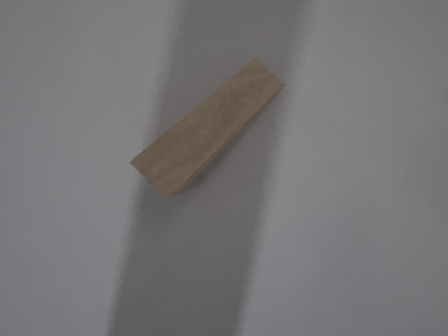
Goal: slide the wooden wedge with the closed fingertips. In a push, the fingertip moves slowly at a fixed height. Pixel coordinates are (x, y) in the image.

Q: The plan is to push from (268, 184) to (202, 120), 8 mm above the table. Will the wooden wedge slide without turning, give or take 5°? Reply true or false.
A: false
